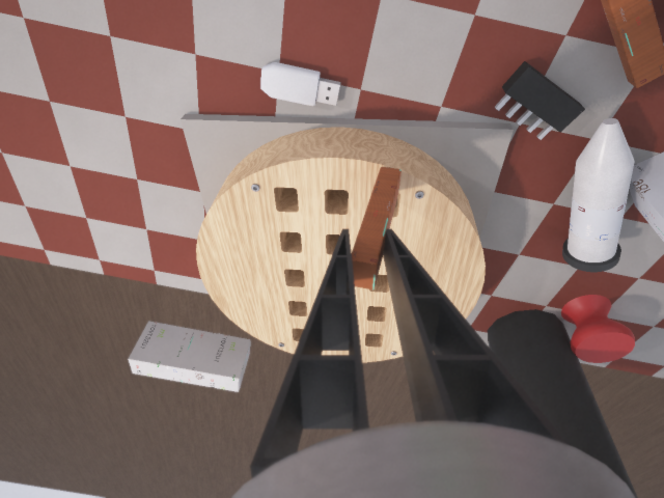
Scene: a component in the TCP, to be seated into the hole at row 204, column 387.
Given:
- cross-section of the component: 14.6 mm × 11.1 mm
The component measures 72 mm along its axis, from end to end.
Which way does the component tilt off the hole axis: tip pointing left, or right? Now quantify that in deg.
right, 9.4°
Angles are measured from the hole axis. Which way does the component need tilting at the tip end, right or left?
Left
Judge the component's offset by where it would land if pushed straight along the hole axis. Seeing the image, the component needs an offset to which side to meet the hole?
The left
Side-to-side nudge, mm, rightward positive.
-1 mm
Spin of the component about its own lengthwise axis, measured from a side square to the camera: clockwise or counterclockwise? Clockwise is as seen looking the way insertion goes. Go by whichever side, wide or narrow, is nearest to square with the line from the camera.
counterclockwise
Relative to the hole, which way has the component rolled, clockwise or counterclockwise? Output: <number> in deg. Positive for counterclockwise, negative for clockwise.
0.0
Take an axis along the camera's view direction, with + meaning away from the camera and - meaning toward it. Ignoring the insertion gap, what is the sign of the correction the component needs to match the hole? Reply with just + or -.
+
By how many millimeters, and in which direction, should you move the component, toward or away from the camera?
17 mm away from the camera
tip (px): (389, 180)
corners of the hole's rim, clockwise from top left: (376, 191), (401, 192), (397, 217), (374, 216)
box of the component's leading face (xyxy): [378, 166, 401, 193]
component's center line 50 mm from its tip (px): (372, 240)
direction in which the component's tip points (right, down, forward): [0.26, -0.65, 0.72]
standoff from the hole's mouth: 1 mm
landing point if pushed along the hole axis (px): (389, 178)
